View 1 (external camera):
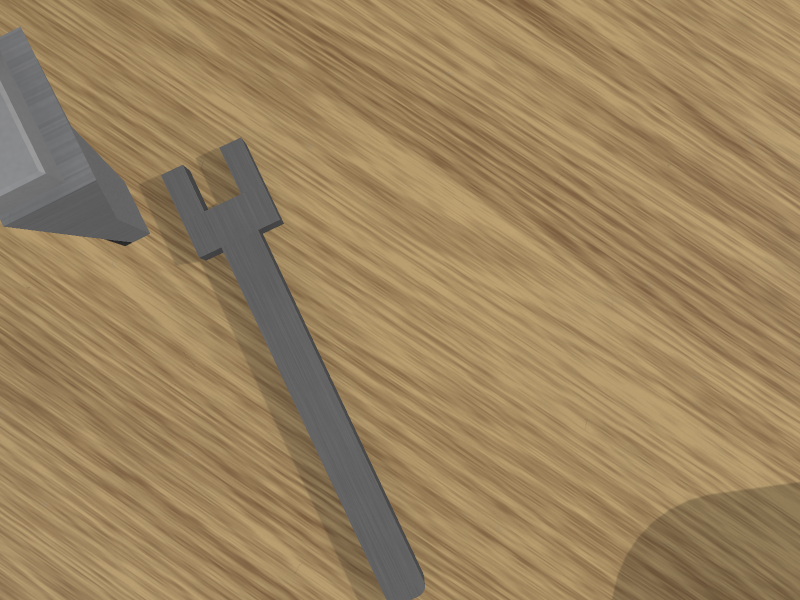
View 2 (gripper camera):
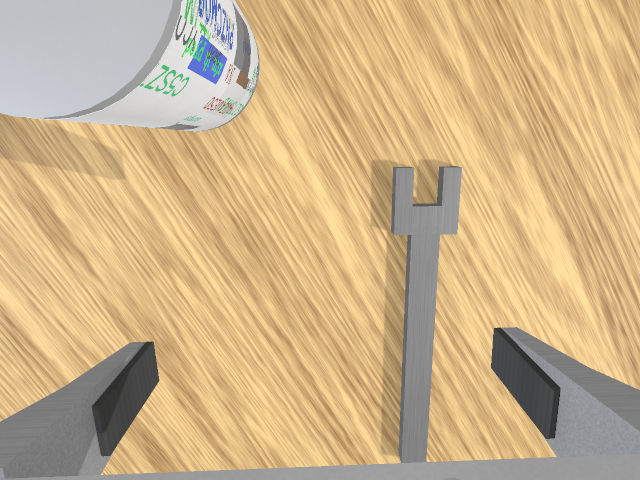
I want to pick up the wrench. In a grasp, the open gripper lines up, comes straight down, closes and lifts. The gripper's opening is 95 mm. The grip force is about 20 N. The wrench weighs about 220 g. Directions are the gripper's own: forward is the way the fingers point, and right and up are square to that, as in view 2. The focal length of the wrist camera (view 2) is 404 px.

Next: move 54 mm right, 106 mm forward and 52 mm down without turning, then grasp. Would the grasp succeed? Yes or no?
Yes

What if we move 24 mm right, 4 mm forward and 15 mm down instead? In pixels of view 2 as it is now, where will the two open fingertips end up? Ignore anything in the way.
[248, 395] and [563, 383]

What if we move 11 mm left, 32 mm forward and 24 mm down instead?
[169, 373] and [422, 363]

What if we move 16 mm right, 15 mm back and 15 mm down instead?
[206, 444] and [577, 429]

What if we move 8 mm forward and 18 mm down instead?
[174, 399] and [477, 387]

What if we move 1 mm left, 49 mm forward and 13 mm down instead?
[204, 326] and [436, 317]
